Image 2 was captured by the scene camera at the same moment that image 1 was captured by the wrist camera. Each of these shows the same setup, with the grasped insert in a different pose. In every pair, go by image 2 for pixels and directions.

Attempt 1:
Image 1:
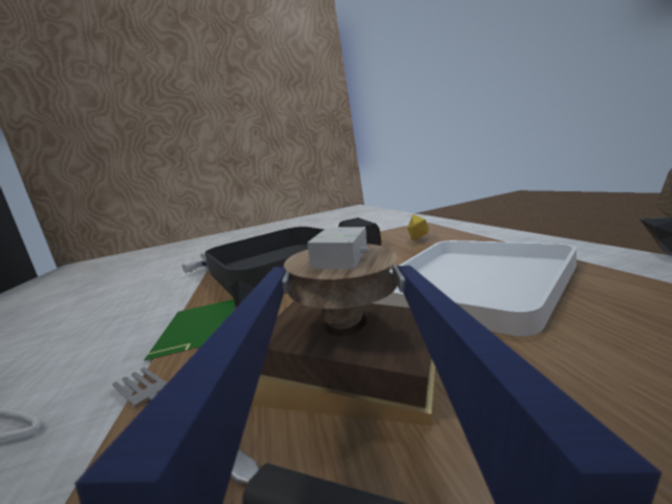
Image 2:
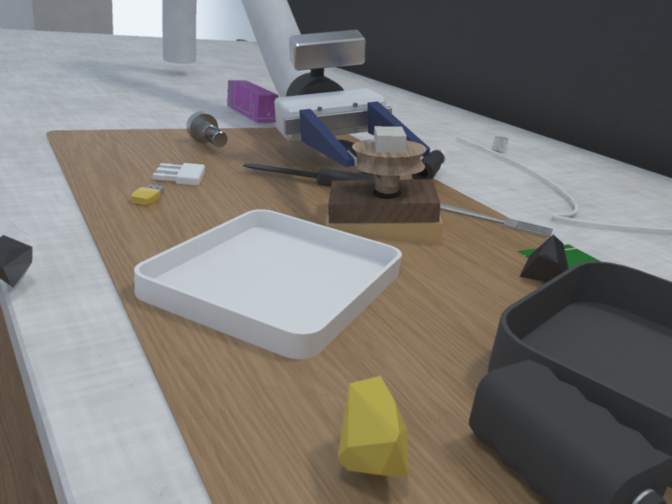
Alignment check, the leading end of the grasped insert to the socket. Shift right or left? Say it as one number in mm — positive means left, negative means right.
-0.1

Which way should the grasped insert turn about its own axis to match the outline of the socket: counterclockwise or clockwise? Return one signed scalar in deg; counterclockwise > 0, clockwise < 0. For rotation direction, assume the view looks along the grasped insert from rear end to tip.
-3

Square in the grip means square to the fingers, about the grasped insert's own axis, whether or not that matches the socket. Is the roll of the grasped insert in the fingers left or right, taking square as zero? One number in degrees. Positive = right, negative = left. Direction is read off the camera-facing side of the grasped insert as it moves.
-16

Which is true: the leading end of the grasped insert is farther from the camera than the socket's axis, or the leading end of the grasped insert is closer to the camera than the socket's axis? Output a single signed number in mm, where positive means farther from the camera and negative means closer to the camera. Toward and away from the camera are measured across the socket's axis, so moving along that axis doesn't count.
0.8
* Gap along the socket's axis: 3.1 mm

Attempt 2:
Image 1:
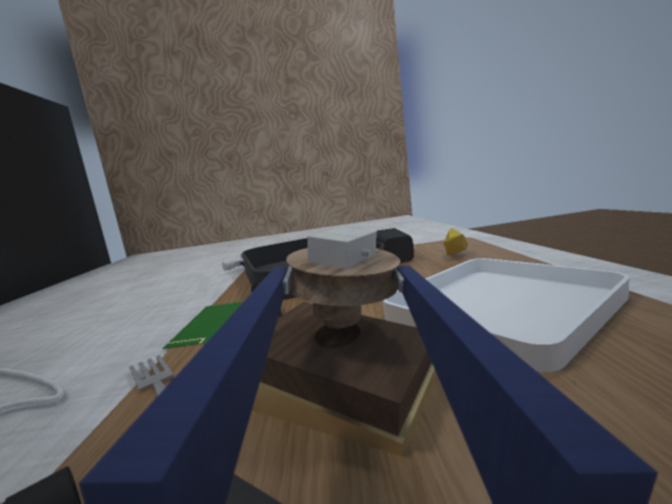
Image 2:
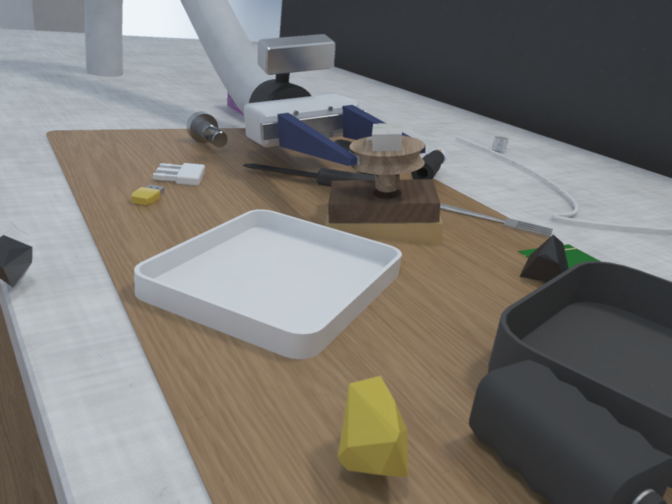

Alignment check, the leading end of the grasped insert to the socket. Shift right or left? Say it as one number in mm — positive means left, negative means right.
0.2

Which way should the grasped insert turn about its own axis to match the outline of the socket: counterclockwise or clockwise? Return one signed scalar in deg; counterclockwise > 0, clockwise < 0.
2

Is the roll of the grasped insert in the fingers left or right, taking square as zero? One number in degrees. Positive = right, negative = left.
-32

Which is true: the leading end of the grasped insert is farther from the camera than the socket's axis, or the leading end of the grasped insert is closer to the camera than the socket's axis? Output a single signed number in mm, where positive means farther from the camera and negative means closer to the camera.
-4.8
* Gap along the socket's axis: 6.5 mm

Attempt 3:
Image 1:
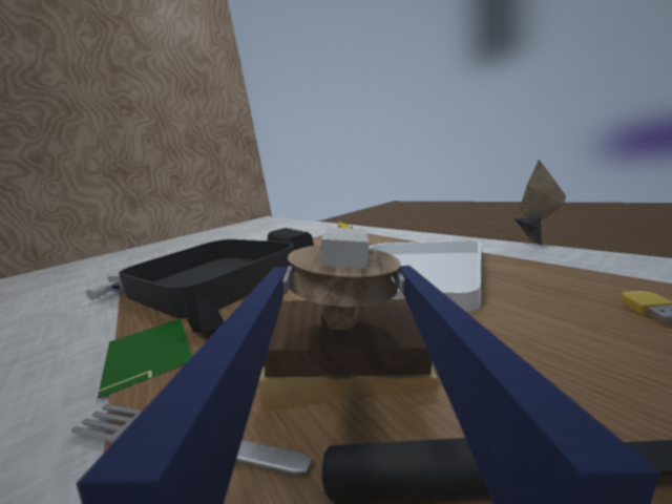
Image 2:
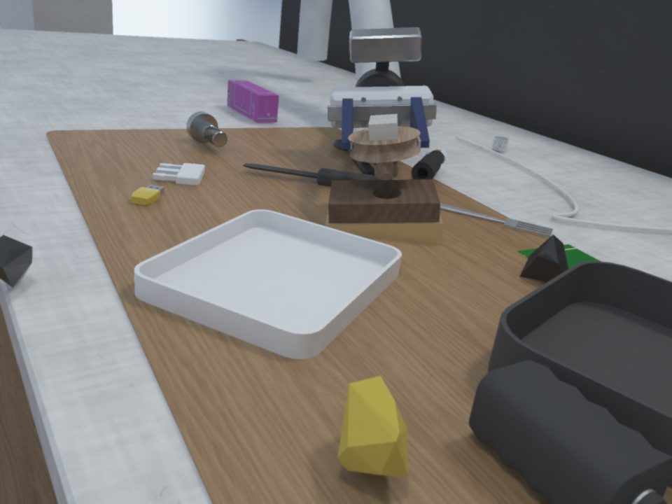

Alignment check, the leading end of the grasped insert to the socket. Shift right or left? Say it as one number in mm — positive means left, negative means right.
-0.5

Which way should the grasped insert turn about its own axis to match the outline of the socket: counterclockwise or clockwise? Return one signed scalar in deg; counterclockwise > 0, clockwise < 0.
3

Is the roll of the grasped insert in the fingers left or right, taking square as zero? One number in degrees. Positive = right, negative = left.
-3

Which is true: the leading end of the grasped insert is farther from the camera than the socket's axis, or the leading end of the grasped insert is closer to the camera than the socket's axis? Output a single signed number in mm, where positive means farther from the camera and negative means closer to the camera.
17.7
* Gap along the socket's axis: 8.6 mm
